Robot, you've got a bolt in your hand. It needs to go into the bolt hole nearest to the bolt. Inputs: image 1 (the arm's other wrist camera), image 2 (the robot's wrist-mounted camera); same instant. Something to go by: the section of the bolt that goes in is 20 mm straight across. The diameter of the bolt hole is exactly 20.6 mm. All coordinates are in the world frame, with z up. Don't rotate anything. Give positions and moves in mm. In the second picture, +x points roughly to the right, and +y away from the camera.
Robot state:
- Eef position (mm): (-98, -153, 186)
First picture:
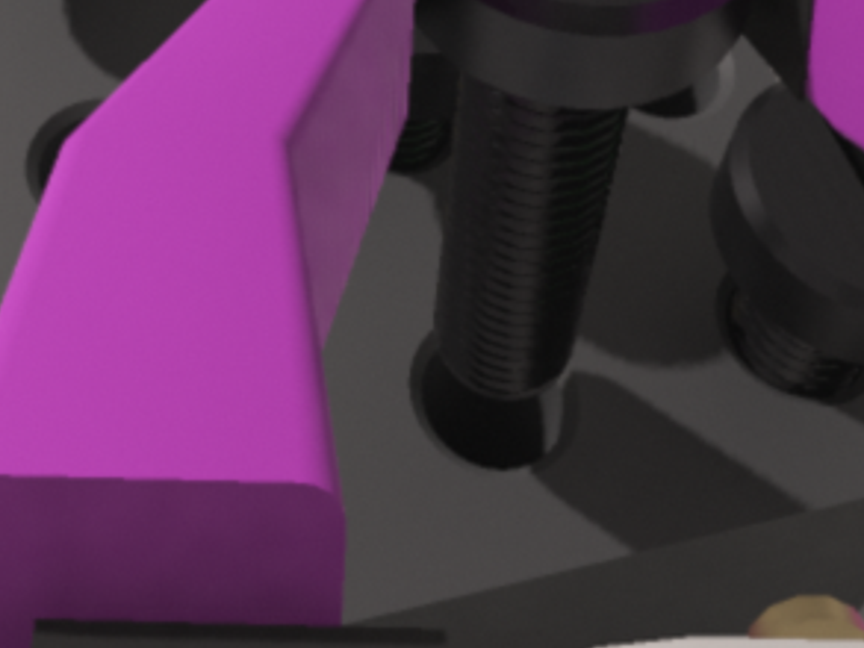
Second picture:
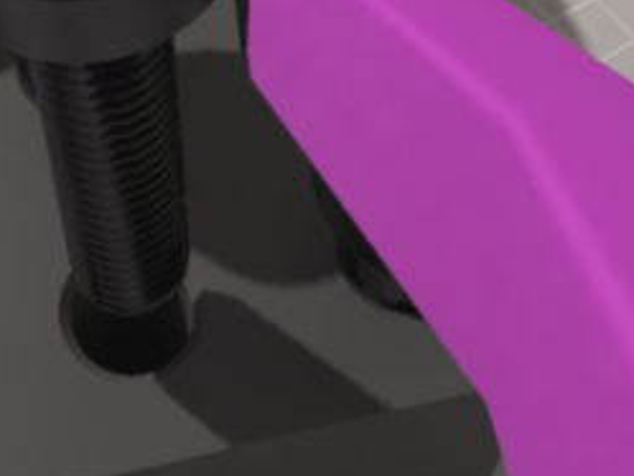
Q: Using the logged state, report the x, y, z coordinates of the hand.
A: (-98, -153, 186)

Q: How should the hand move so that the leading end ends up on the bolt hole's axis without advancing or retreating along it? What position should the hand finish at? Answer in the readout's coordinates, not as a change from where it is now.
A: (-98, -155, 186)

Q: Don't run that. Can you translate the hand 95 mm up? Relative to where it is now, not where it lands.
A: (0, 0, 95)
